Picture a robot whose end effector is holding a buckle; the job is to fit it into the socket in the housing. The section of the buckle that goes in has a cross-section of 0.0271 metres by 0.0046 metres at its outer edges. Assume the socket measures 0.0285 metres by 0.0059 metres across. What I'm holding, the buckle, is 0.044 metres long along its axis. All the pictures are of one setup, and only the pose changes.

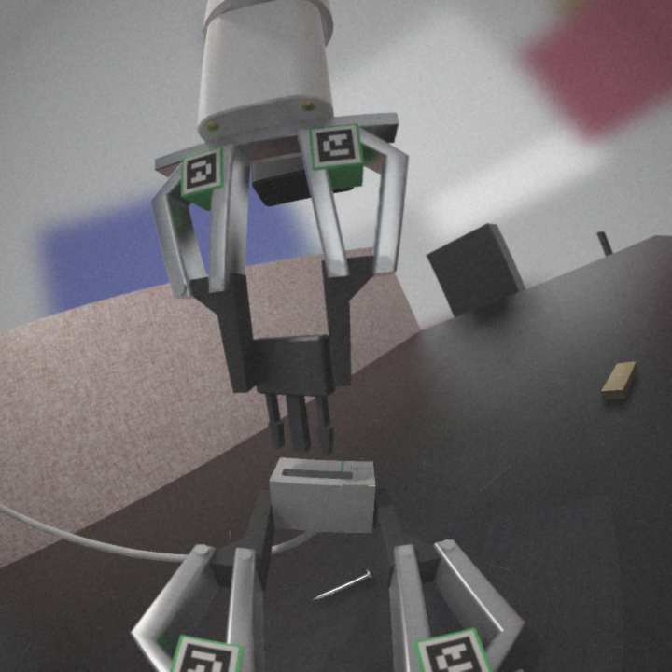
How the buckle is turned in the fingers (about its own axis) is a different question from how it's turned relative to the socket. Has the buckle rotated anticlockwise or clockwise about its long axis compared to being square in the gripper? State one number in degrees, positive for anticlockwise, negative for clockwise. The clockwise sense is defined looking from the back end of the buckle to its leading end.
-20
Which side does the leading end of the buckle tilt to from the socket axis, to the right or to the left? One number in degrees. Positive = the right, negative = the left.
+6

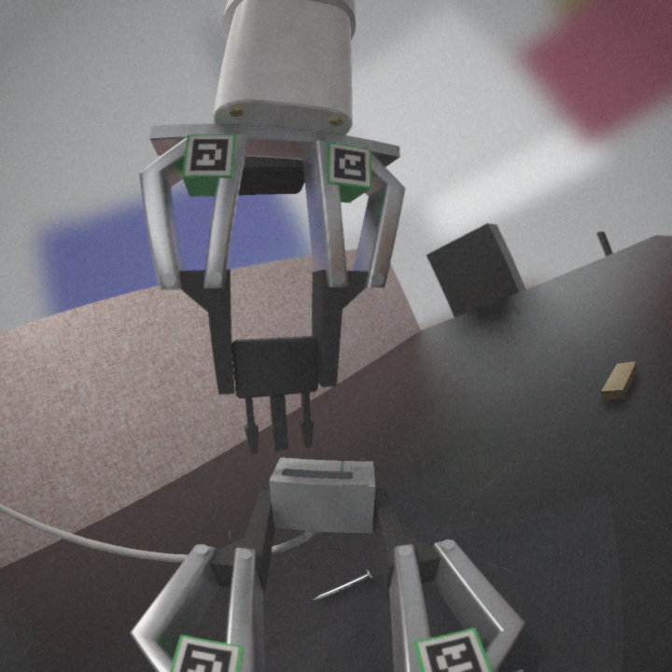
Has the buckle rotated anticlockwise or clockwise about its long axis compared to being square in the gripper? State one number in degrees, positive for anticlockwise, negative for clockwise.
0
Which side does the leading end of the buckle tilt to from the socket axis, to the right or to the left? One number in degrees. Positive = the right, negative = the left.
+1

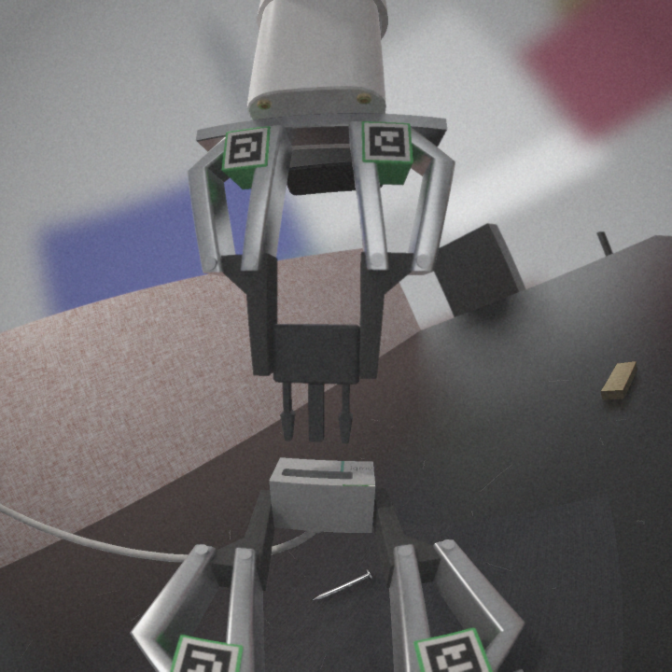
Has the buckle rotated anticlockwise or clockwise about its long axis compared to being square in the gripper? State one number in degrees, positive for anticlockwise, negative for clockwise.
0
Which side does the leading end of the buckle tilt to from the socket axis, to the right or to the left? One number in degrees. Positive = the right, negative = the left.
0

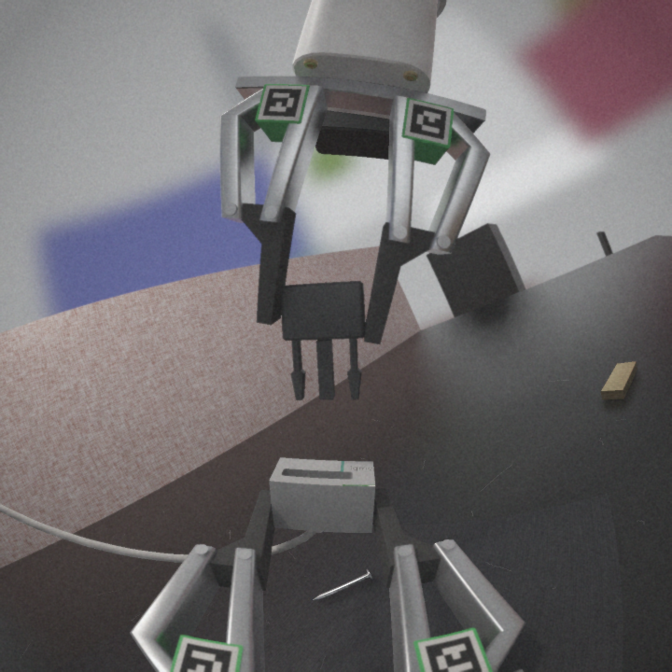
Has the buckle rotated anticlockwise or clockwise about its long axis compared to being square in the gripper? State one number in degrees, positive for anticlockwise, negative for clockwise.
-4
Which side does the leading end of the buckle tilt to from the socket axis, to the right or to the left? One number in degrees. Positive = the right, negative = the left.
+3

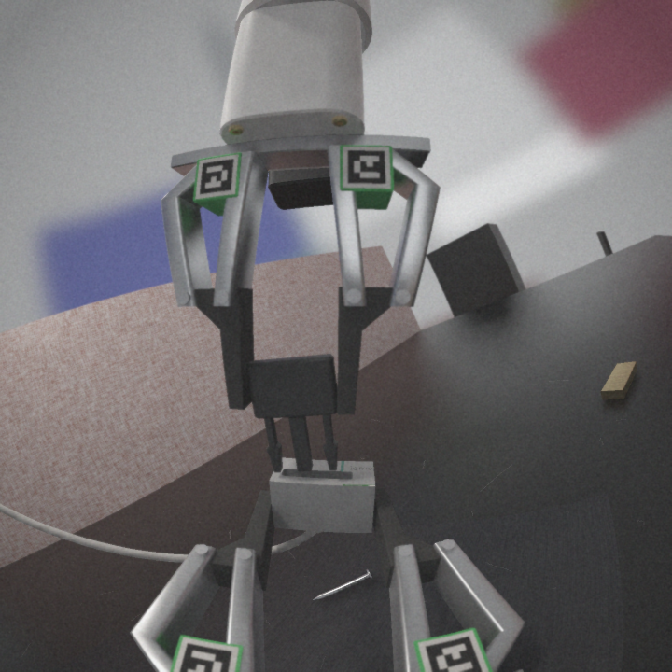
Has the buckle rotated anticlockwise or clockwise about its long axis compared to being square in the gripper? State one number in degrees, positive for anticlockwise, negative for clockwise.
0
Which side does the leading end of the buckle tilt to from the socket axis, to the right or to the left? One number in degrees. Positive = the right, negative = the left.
+7

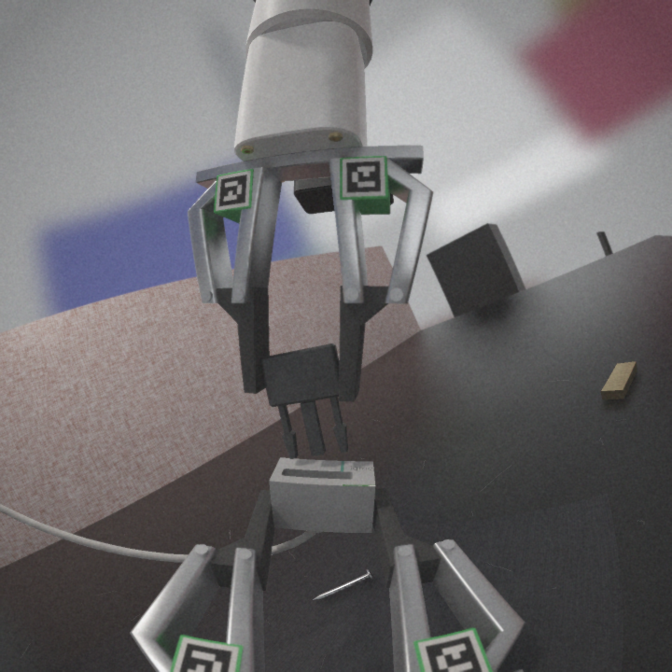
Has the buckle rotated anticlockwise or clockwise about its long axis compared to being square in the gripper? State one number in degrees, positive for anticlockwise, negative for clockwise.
+6
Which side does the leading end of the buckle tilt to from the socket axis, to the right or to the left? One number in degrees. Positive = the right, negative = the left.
+11

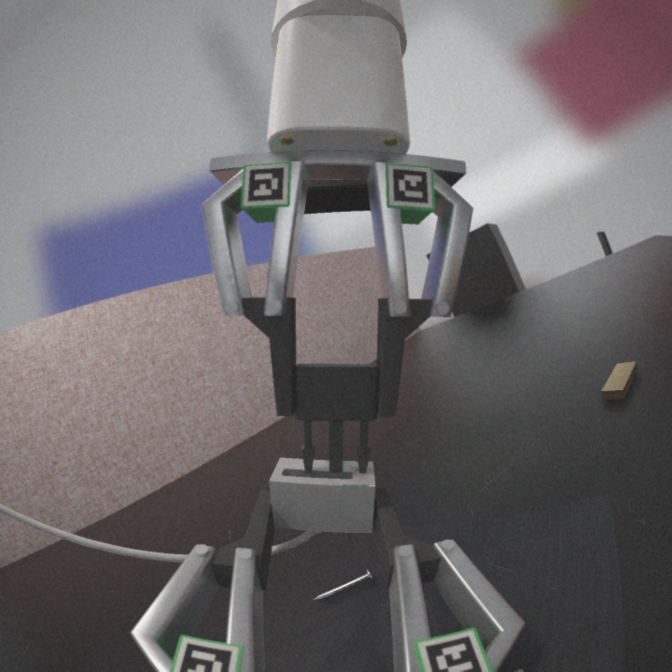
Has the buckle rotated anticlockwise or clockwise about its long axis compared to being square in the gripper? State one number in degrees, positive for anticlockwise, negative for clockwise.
0
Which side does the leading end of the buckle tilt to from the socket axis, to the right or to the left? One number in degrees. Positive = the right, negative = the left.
0

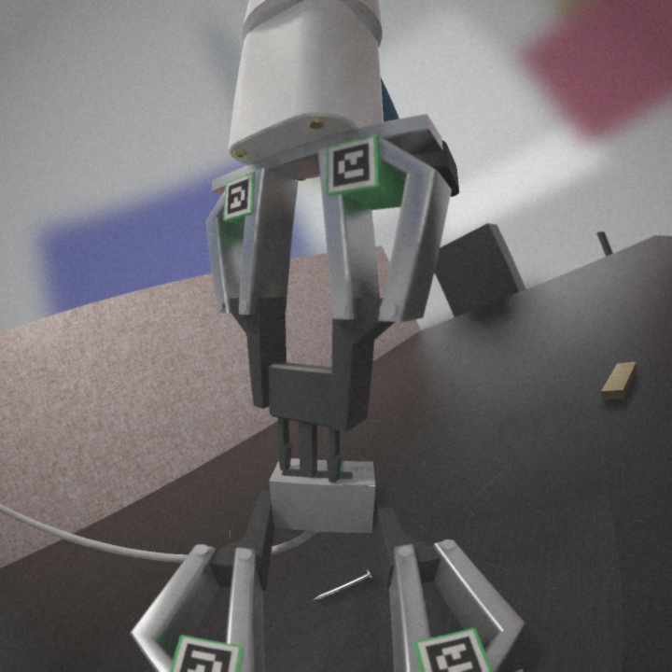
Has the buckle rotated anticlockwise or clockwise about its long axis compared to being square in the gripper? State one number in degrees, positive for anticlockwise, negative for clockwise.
+10
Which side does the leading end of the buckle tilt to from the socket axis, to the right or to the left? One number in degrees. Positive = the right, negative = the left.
0
